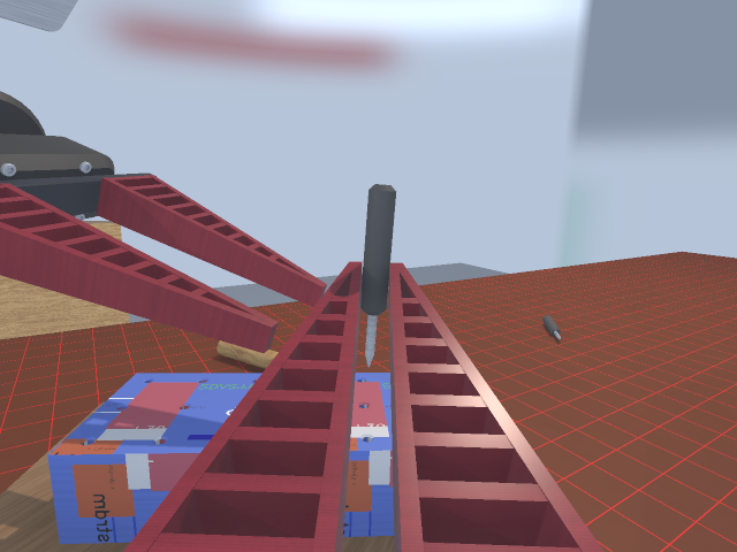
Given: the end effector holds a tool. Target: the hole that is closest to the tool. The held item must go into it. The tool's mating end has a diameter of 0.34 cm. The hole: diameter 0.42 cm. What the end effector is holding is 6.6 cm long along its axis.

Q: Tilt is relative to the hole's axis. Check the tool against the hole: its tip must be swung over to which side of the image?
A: Right
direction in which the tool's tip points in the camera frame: [-0.07, 0.98, 0.20]
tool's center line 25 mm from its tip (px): (373, 301)
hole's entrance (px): (367, 437)
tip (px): (368, 366)
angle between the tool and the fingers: 105.9 degrees
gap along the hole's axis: 3.37 cm
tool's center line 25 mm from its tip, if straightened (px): (370, 301)
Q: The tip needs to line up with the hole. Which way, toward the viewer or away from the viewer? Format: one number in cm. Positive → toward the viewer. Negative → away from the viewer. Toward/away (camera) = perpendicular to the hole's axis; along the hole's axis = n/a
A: -0.75
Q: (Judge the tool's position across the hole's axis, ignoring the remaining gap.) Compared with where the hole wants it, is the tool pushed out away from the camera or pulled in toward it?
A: Pulled in
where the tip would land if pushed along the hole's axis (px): (366, 448)
